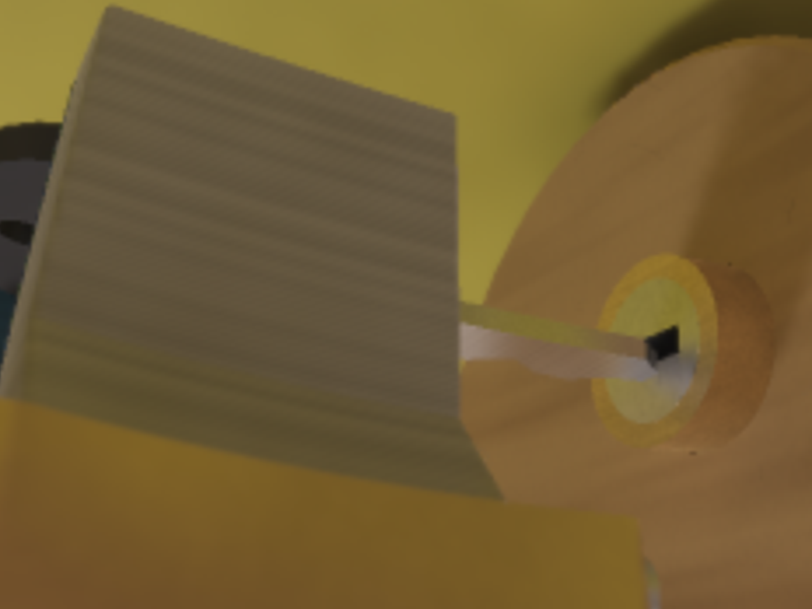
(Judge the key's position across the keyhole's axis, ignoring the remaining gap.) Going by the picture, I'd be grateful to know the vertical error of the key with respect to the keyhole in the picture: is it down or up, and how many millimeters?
Down, 1.5 mm
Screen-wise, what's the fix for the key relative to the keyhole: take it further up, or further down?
Take it further up on the screen.
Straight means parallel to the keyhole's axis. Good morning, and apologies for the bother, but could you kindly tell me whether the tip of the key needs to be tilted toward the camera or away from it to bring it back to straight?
Away
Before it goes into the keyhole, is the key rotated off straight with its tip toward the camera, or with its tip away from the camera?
It's rotated with its tip toward the camera.
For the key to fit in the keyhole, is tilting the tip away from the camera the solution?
Yes
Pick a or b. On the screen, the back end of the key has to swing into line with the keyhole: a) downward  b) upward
a
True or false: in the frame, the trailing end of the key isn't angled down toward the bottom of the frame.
True
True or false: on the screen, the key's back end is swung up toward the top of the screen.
True
